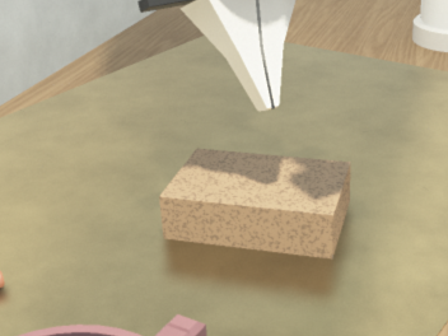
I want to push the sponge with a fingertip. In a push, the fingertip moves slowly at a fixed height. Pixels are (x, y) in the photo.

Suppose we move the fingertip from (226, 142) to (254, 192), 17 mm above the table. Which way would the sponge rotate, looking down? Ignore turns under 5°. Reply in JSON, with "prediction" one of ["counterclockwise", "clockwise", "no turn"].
{"prediction": "counterclockwise"}
